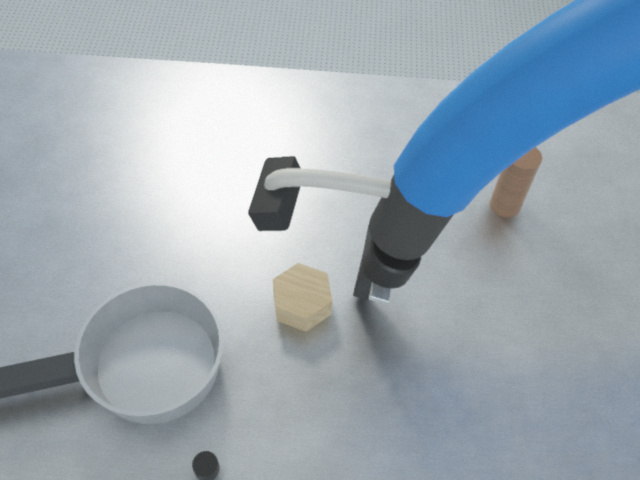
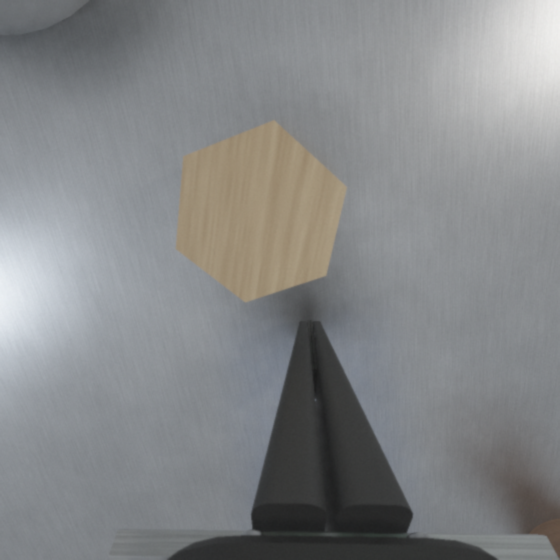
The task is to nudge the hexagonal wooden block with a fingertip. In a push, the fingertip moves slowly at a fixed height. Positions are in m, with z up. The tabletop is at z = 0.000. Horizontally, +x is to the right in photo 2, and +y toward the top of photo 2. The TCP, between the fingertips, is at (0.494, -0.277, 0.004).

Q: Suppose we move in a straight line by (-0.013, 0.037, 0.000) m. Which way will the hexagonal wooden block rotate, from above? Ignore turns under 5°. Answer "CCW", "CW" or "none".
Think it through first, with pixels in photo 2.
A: The push goes from (309, 332) to (279, 250).
In photo 2, it goes mostly up.
The center of mass is at (261, 213). Projected to the push's height, it's at (262, 209).
The push's line passes through the center of mass.
Pushing up, through the center of mass, slides it with almost no turn.
Answer: none
